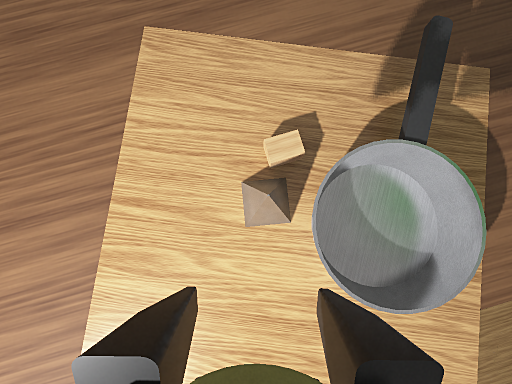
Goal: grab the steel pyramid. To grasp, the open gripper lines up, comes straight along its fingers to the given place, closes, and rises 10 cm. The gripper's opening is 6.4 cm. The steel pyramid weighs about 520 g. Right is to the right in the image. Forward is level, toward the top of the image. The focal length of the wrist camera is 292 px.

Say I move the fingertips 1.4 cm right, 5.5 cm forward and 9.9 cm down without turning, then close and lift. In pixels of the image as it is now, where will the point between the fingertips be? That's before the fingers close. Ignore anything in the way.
(272, 208)

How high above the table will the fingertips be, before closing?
7.0 cm

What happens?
The fingers miss it, and close on air.

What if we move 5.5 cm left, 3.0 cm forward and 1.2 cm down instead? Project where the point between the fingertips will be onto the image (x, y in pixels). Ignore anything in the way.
(163, 242)

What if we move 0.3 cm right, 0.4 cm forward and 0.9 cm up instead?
(264, 295)

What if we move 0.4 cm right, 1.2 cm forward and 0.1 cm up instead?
(264, 276)

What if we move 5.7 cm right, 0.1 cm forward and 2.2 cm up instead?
(381, 310)

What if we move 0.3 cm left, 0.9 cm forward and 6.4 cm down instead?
(253, 266)

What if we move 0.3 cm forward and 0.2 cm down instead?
(257, 294)

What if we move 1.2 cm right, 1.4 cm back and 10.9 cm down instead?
(270, 286)

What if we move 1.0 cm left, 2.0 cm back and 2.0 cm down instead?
(239, 325)
